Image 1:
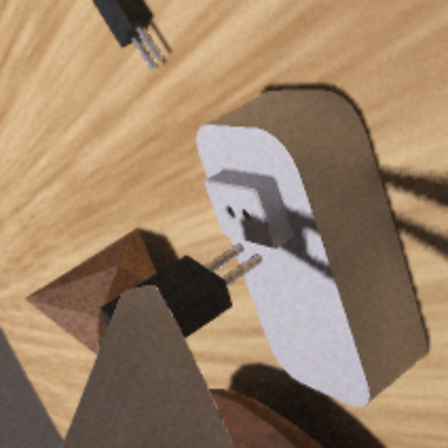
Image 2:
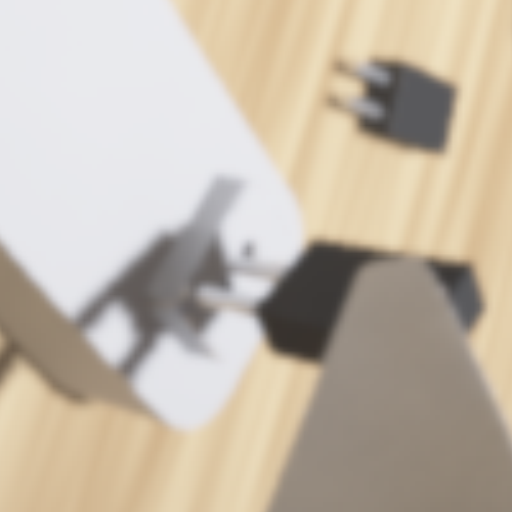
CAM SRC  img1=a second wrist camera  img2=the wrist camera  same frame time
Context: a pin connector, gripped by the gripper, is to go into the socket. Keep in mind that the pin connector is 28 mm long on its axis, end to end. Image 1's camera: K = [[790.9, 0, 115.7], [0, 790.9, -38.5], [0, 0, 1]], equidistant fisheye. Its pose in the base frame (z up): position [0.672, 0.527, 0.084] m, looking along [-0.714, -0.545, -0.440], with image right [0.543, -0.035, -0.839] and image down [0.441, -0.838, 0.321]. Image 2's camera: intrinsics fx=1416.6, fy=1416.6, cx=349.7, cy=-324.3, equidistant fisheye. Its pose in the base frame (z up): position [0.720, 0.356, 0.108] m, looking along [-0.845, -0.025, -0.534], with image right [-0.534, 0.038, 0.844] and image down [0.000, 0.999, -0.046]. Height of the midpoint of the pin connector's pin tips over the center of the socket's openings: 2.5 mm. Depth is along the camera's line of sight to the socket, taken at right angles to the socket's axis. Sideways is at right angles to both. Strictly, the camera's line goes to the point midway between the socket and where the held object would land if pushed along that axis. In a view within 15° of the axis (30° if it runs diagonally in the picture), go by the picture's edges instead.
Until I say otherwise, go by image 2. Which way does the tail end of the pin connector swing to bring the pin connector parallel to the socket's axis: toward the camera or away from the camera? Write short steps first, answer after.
Tip at (217, 279)
10 mm back along its center line: (297, 296)
If it were straight, that would be at (299, 298)
The difference has a component of 2.2 px toward the camera
At about 5.52 px/mm, that's 2.2 / 5.52 = 0.4 mm
Its tail end leans asin(0.4 / 10) = 2° that way, so its tip points away from the camera
Answer: away
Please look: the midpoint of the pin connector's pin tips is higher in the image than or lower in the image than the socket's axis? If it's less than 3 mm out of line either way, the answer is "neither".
neither
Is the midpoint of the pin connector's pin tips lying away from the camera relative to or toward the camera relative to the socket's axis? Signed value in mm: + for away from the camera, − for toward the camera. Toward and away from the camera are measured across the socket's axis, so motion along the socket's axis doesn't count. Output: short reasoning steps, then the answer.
Image 2: tip at (217, 279), socket at (238, 272)
Image 1: tip at (250, 252), socket at (237, 214)
Let g be the gap along the axis, d the offset away from image 2's camera, and s the offset downward in image 2
s ≈ 1.3 mm
In image 2 it looks -1.9 mm out along the axis: 0.82 g + 0.57 d = -1.9
In image 1 it looks 7.0 mm across the axis (down is positive): -1.0 d - 0.04 s = 7.0
Solving: g = 2.6 mm, d = -7.1 mm
Answer: -7.1
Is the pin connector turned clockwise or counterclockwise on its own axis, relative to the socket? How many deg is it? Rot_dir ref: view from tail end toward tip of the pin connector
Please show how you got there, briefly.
Across its tip, its midline runs from (197, 301) to (236, 257)
Matched to the socket, that would run from (201, 307) to (232, 252)
So it's rolled about 15° clockwise
Answer: 15 deg clockwise
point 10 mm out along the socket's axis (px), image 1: (193, 240)
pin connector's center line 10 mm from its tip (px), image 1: (205, 282)
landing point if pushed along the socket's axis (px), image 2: (197, 274)
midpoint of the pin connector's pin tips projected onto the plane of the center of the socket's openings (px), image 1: (261, 245)
